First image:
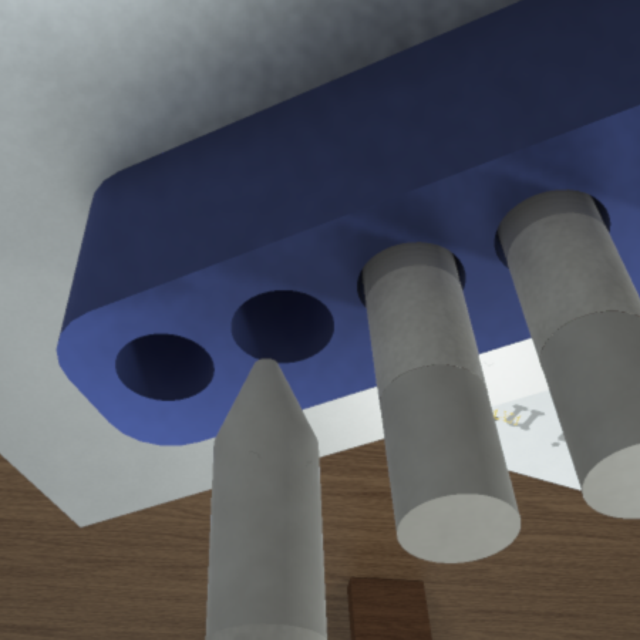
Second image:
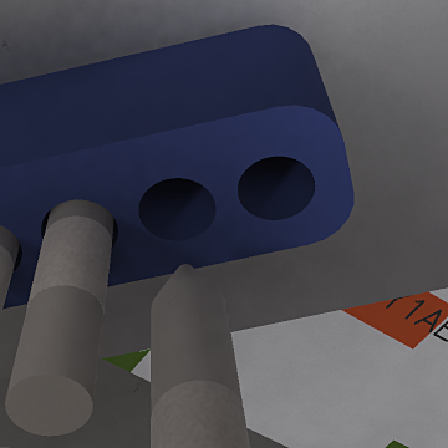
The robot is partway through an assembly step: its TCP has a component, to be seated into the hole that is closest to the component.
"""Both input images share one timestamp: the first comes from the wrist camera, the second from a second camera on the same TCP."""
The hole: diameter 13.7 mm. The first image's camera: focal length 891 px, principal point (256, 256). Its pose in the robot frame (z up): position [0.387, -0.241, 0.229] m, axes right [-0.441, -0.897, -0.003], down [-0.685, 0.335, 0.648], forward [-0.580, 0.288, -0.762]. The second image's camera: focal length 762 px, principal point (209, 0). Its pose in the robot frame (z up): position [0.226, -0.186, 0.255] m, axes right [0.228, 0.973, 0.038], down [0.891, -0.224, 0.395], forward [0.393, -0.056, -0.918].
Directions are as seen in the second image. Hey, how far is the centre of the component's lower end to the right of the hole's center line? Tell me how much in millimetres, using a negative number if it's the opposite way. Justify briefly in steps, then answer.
Tip at (185, 271), hole at (177, 210)
Gap along the axis ≈ 10.4 mm
Pushed straight in, it lands at (184, 229)
Its miss has a component of 7.5 px to the right
Scale that way ≈ 5.64 px/mm
Offset = 7.5 / 5.64 = 1.3 mm
So: +1.3
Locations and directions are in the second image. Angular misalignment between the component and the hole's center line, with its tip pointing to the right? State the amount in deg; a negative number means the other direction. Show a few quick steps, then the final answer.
Tip at (185, 271)
30 mm back along its center line: (196, 408)
If it were straight, that would be at (187, 438)
The difference has a component of 9.3 px to the right
At about 7.75 px/mm, that's 9.3 / 7.75 = 1.2 mm
Its back end leans asin(1.2 / 30) = 2° that way, so its tip points to the left
So: -2
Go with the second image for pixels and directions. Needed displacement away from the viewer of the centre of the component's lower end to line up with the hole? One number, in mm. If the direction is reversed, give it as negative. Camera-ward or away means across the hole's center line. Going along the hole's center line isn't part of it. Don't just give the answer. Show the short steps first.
The second image: tip at (185, 271), hole at (177, 210)
The first image: tip at (266, 365), hole at (282, 328)
Let g be the gap along the axis, d the offset away from the second image's camera, and s the offset to the right in the second image
s ≈ 1.3 mm
In the second image it looks 9.9 mm out along the axis: 0.62 g + 0.78 d - 0.01 s = 9.9
In the first image it looks 4.4 mm out along the axis: 0.71 g - 0.7 d + 0.13 s = 4.4
Solving: g = 10.4 mm, d = 4.5 mm
So: -4.5
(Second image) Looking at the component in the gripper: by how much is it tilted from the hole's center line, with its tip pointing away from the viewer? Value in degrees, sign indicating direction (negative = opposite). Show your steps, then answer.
If it were straight, the component would be seen about 43° from end-on
It's seen about 34° from end-on
Its back end leans 43 - 34 = 9° toward the viewer, so its tip points away from the viewer
So: +9
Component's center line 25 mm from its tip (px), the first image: (266, 573)
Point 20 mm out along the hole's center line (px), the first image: (286, 451)
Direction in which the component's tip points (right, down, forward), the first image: [0.01, -0.77, 0.64]
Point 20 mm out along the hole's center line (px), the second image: (177, 295)
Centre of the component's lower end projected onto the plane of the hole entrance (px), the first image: (265, 305)
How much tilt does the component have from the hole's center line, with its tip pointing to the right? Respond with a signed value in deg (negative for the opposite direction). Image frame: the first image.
0
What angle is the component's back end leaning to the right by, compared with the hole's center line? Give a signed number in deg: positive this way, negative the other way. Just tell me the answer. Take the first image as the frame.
0
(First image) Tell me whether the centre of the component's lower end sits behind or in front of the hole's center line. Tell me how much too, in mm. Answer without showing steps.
In front, 4.1 mm
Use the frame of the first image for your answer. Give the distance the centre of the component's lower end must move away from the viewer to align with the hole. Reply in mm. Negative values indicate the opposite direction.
+4.1
